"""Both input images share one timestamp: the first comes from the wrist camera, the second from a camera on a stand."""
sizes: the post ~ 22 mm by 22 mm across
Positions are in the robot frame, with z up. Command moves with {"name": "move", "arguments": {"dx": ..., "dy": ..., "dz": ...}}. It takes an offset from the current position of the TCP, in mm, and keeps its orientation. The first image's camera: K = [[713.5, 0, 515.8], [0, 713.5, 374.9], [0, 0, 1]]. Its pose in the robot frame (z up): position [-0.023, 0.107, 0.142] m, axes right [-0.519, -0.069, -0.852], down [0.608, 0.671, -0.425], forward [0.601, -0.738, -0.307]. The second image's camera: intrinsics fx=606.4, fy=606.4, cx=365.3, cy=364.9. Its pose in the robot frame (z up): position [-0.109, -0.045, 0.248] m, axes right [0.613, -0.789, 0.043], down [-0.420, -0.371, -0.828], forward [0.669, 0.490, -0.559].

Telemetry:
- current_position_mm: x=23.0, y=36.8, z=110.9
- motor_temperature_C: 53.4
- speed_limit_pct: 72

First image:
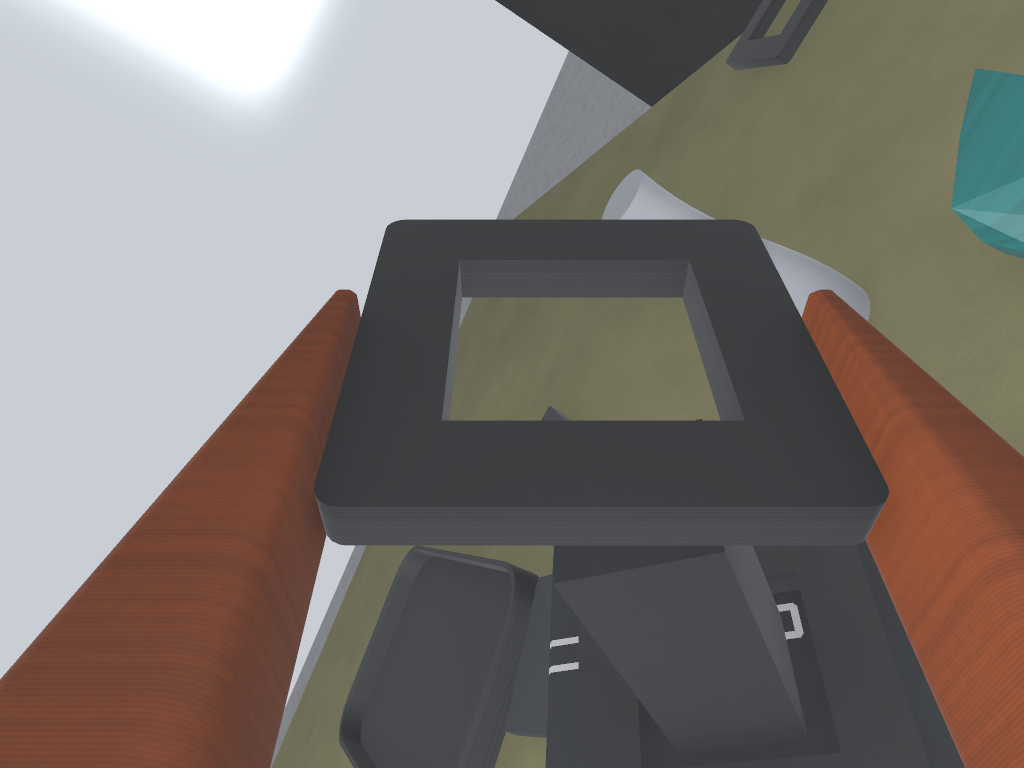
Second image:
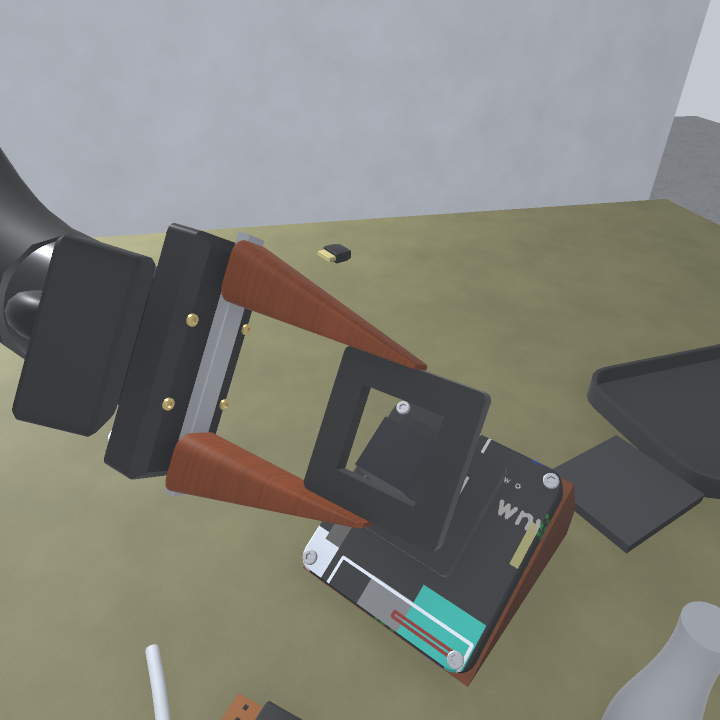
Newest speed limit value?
72%
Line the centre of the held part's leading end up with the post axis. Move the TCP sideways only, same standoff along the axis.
{"name": "move", "arguments": {"dx": -0.2, "dy": 7.0, "dz": -0.1}}
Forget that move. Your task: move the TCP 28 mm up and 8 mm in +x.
{"name": "move", "arguments": {"dx": 8.0, "dy": 0.0, "dz": 28.0}}
